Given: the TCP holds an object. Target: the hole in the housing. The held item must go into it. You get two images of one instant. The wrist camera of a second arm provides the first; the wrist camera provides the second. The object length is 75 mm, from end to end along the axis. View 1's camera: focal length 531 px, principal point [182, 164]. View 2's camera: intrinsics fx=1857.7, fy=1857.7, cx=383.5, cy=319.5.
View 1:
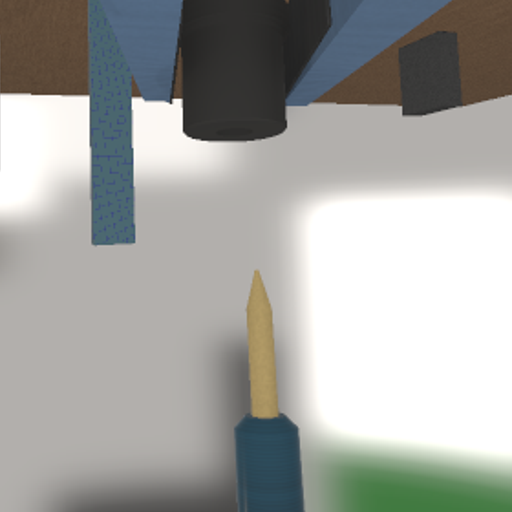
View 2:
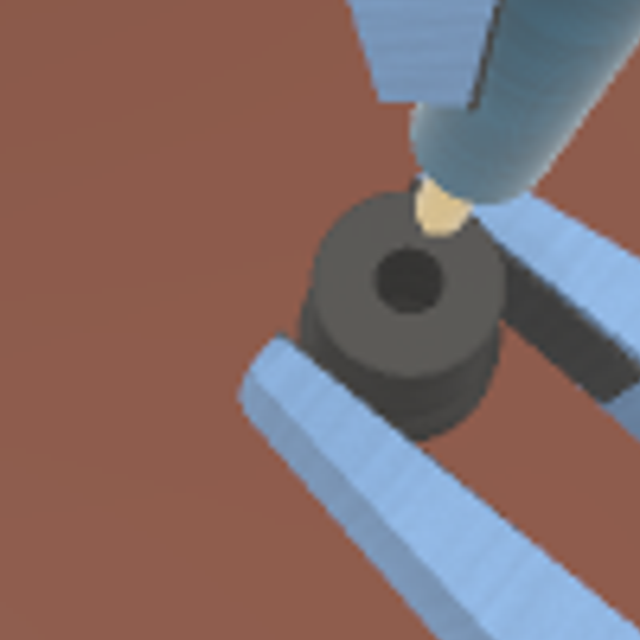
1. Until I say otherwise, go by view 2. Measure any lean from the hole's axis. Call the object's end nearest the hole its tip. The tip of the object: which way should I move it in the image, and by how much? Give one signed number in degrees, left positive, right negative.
-6°
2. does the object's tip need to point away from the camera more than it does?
no
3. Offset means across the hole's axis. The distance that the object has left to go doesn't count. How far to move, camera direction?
4 mm away from the camera.
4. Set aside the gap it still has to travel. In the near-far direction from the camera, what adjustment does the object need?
Move it farther from the camera.
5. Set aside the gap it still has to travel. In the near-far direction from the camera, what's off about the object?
It's too near the camera.
